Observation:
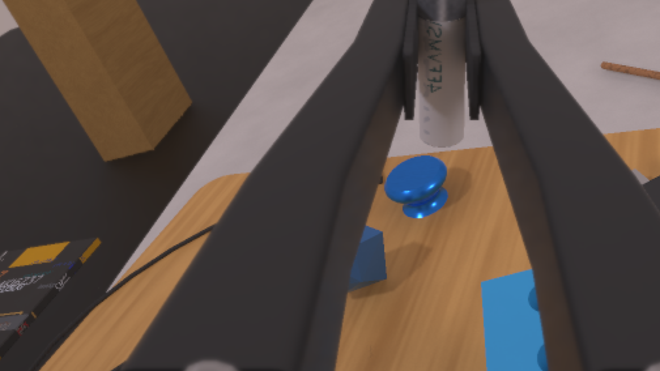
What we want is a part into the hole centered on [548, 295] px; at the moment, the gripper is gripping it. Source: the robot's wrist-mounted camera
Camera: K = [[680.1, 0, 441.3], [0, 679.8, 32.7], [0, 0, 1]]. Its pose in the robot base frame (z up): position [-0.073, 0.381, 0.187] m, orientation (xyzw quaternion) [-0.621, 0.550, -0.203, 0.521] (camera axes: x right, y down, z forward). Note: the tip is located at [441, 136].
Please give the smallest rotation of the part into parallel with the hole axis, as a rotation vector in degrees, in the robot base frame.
[-18, -6, 0]
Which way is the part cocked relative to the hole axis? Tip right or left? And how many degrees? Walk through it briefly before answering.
Tip at [441, 136]
30 mm back along its center line: [441, 17]
If it were straight, that would be at [397, 24]
The difference has a component of 43.7 px right
At about 4.6 px/mm, that's 43.7 / 4.6 = 9.5 mm
Its top leans asin(9.5 / 30) = 18° that way, so its tip points left
Answer: left, 18 deg
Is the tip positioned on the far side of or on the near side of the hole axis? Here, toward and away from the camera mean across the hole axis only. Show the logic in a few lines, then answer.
Tip at [441, 136], hole at [548, 295]
Gap along the axis ≈ 58.6 mm
Pushed straight in, it lands at [512, 314]
Its miss has a component of 4.6 px to the near side
Scale that way ≈ 2.85 px/mm
Offset = 4.6 / 2.85 = 1.6 mm
Answer: near side
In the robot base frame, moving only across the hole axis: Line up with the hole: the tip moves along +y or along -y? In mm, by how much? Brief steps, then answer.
Move right ≈ 10.8 mm, along [0.48, -0.88, 0.00]
Move to the far side ≈ 1.6 mm, along [0.88, 0.48, 0.00]
y: 10.8 × -0.88 + 1.6 × 0.48 = -8.7 mm
Answer: -y, 8.7 mm
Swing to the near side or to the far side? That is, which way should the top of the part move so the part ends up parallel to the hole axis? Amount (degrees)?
far side, 3 deg
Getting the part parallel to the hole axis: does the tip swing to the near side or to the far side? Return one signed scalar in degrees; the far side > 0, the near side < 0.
-3
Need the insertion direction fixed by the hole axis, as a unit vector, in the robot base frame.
[0.00, 0.00, -1.00]
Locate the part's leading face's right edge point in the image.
[462, 134]
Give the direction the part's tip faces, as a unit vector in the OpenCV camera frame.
[0.00, 0.92, 0.40]
